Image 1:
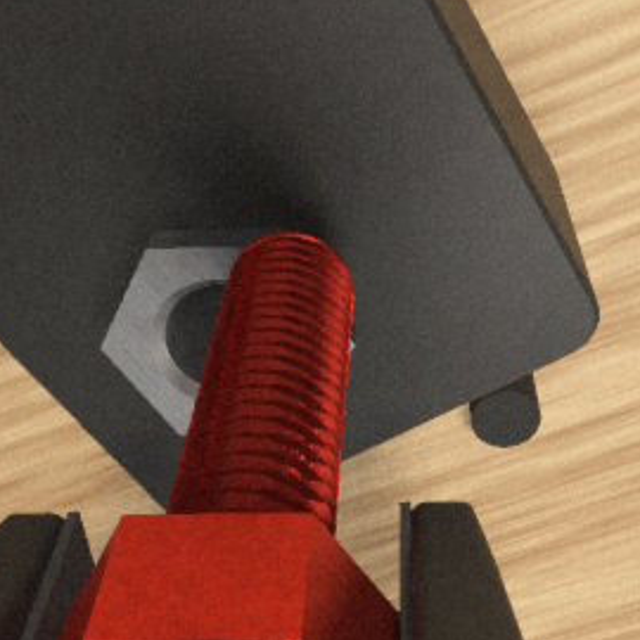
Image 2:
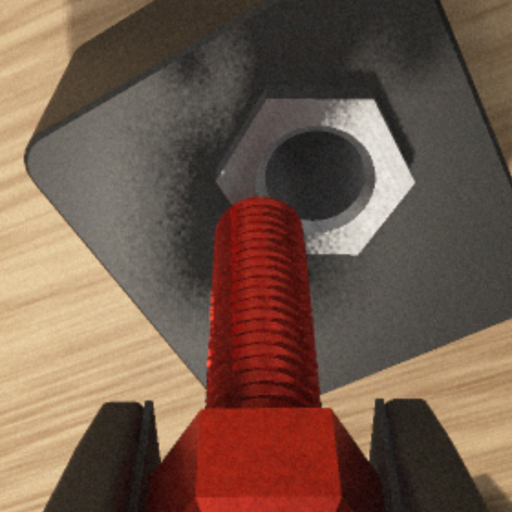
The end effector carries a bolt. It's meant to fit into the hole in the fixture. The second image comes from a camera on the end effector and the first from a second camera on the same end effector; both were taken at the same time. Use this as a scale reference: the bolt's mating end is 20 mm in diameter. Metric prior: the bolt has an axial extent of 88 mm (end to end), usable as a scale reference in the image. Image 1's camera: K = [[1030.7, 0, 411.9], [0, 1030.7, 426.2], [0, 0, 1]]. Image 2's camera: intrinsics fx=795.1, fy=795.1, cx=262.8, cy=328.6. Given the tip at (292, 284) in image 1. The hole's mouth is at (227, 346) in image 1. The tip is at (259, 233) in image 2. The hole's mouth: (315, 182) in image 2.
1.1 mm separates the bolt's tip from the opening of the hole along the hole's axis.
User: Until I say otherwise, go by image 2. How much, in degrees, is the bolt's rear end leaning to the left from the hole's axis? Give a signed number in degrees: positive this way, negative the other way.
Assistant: 0

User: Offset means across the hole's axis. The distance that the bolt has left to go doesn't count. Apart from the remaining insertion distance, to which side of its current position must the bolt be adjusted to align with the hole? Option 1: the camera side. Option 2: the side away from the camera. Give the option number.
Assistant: 1

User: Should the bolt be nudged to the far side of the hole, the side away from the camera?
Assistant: No
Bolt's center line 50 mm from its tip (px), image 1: (257, 492)
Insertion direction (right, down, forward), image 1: [-0.02, -0.60, 0.80]
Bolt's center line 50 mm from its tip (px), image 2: (262, 388)
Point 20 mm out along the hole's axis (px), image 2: (321, 232)
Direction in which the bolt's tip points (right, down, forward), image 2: [-0.01, -0.62, 0.78]
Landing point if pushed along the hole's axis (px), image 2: (259, 231)
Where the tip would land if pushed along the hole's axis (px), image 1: (292, 281)
